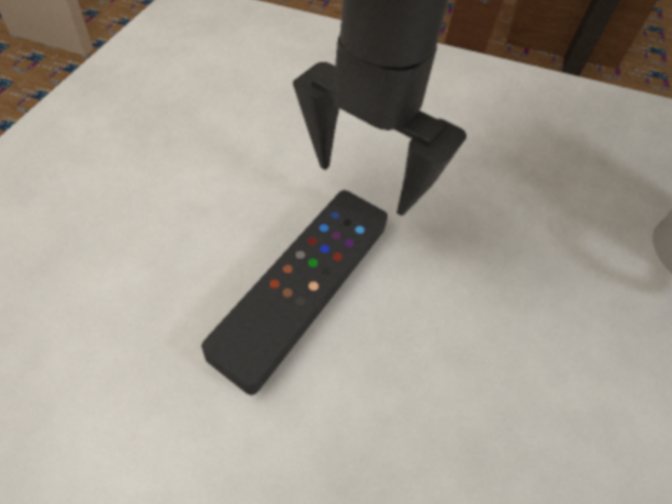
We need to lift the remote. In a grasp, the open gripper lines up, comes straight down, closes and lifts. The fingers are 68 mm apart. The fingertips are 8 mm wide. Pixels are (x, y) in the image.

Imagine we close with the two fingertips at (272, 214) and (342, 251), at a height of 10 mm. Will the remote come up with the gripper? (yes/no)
no
